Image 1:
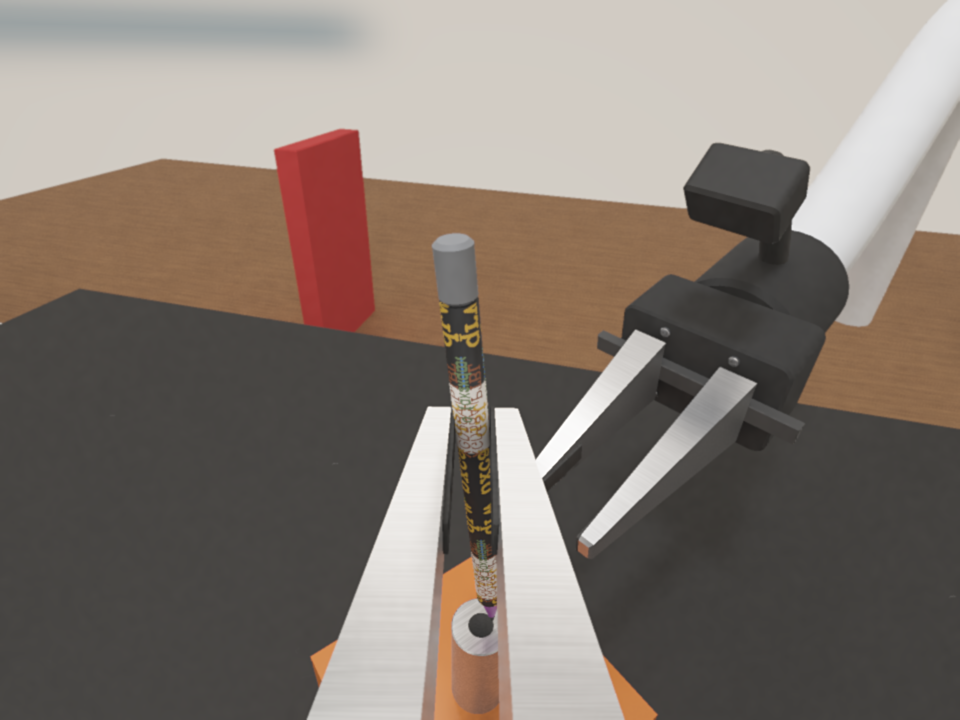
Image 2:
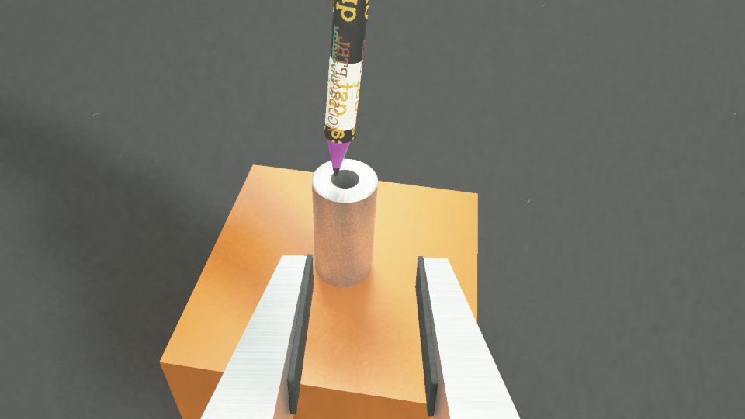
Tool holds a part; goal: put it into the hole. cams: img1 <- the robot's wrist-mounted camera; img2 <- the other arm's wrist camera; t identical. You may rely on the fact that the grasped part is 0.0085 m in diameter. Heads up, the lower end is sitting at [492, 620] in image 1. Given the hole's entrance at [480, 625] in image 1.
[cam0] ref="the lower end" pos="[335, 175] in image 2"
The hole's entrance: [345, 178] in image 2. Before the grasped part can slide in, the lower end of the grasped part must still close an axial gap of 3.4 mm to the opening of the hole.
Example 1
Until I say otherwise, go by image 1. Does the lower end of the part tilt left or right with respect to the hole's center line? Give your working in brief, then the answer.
Lower end at [492, 620]
50 mm back along its center line: [482, 521]
If it were straight, that would be at [499, 520]
The difference has a component of 17.4 px left
At about 3.48 px/mm, that's 17.4 / 3.48 = 5.0 mm
Its tail end leans asin(5.0 / 50) = 6° that way, so its lower end points right
So: right
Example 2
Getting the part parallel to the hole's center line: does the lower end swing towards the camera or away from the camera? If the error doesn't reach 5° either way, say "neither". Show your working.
Lower end at [492, 620]
50 mm back along its center line: [482, 521]
If it were straight, that would be at [499, 520]
The difference has a component of 1.5 px towards the camera
At about 2.77 px/mm, that's 1.5 / 2.77 = 0.5 mm
Its tail end leans asin(0.5 / 50) = 1° that way, so its lower end points away from the camera
So: neither
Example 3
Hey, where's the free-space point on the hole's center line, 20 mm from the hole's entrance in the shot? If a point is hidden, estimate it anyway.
[482, 589]
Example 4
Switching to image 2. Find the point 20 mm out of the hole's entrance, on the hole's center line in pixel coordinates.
[345, 125]
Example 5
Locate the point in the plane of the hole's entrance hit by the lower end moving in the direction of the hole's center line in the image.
[335, 184]
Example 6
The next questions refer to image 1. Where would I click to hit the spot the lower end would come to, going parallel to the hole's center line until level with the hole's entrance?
[492, 625]
